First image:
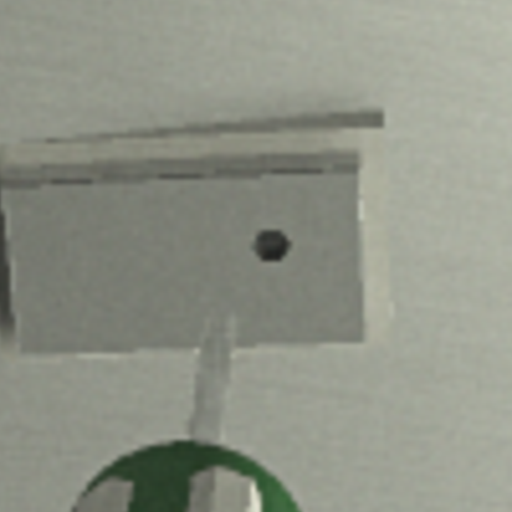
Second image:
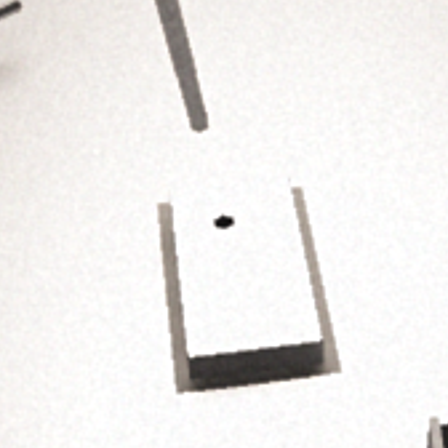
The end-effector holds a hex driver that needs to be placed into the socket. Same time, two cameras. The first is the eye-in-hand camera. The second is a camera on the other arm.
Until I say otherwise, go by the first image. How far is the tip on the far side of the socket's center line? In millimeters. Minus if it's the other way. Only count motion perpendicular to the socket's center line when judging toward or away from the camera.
-1.7
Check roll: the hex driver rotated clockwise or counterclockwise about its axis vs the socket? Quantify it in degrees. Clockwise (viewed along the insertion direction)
Unclear from this view: somewhere between 25° clockwise and 14° counterclockwise. I'd look again from closer, or from another side.
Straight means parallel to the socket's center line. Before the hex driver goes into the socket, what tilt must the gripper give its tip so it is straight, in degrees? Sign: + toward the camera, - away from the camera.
+7°
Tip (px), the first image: (222, 319)
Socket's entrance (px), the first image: (271, 245)
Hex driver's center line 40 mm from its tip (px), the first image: (200, 467)
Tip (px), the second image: (200, 127)
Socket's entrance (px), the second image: (224, 222)
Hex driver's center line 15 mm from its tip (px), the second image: (178, 43)
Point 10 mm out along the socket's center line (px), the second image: (219, 173)
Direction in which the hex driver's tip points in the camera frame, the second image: [0.16, 0.69, 0.70]
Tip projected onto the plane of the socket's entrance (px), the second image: (212, 242)
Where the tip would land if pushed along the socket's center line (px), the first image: (228, 227)
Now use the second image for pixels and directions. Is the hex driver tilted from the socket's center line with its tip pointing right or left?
Right
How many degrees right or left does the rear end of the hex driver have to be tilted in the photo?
7° right.
